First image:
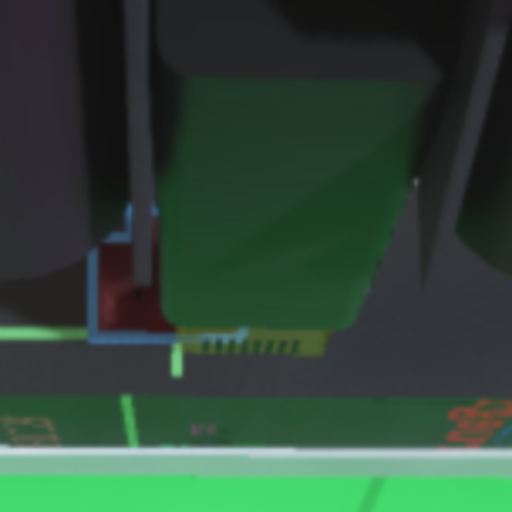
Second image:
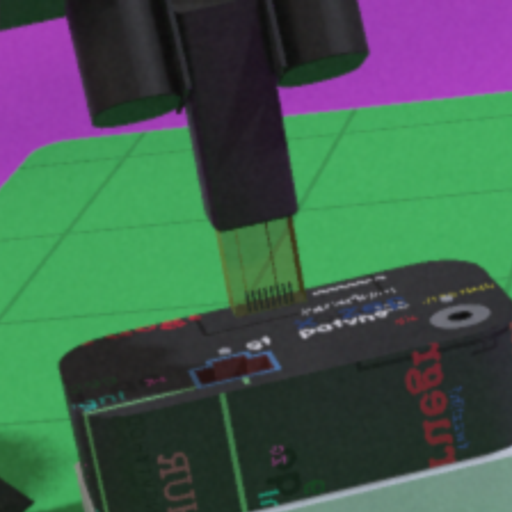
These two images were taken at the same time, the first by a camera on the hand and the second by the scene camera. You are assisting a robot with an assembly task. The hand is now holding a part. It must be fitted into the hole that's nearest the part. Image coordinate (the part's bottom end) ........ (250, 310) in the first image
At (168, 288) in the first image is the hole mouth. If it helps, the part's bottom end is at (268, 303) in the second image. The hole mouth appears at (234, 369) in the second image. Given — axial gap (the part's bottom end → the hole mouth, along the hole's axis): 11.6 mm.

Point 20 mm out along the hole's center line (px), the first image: (165, 195)
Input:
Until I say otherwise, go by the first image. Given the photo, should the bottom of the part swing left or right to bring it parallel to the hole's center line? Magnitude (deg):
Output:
0°
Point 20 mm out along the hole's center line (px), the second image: (212, 254)
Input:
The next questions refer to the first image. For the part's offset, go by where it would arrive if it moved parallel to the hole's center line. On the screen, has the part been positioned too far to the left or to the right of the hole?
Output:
It has been positioned too far to the right.
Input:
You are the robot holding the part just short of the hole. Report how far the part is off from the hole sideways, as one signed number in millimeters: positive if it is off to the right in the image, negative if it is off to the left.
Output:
+6.9 mm
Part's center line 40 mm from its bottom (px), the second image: (223, 58)
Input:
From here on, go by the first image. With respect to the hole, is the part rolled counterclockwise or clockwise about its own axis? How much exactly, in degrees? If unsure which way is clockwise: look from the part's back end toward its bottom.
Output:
Clockwise, 1°
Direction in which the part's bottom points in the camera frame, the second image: [0.17, 0.87, 0.46]
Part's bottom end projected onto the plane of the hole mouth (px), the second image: (280, 371)
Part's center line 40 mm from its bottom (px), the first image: (293, 51)
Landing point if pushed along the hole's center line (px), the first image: (243, 352)
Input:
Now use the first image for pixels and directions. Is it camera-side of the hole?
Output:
Yes.
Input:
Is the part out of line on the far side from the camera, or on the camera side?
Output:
On the camera side, 4.9 mm.
